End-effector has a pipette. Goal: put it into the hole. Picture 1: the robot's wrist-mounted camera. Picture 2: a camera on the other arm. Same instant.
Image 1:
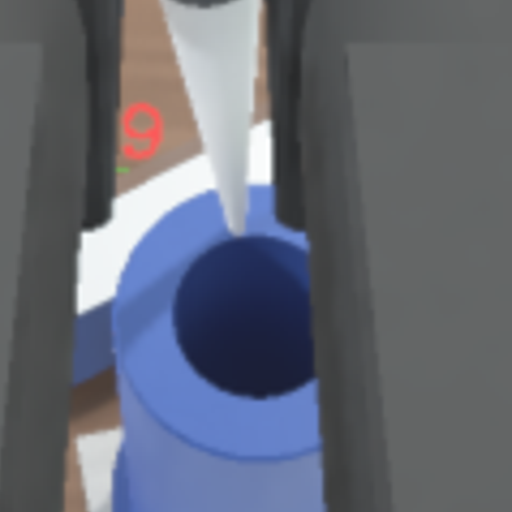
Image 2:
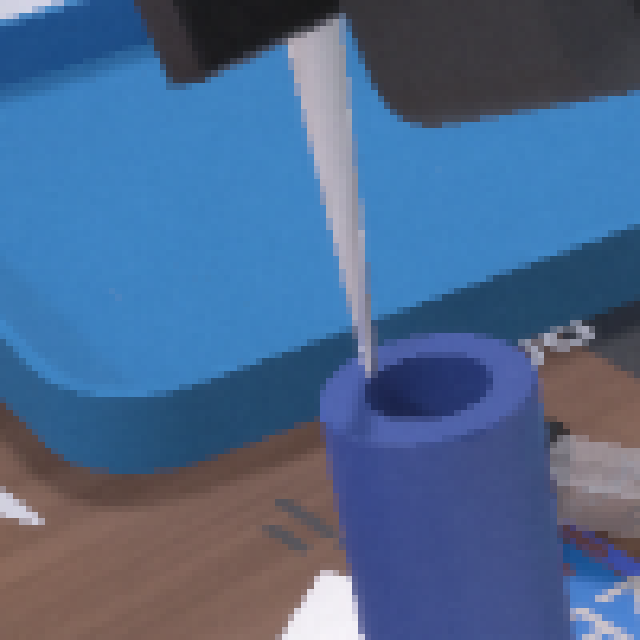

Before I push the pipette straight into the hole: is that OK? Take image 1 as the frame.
Not yet. Tilt the pipette's rear end 3° to the right and 4° further from the camera, pivoting on its tip. Shift the pipette 7.4 mm nearer to the camera. Then push it straight in.
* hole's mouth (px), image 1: (257, 315)
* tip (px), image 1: (237, 227)
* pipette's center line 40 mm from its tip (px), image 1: (214, 32)
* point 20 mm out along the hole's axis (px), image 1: (265, 218)
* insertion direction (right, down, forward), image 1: [0.00, 0.55, 0.83]
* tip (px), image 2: (371, 370)
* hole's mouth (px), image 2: (428, 386)
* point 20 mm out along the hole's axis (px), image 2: (402, 221)
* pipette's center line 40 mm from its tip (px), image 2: (316, 49)
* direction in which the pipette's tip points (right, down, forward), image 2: [0.09, 0.78, 0.61]
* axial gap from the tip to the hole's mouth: 0.2 mm
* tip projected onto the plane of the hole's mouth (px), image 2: (371, 372)
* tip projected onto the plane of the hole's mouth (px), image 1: (237, 228)
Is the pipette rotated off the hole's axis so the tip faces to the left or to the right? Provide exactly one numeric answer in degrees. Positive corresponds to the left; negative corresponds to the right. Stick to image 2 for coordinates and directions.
0
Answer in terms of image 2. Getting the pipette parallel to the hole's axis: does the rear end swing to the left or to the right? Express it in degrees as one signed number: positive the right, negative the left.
0
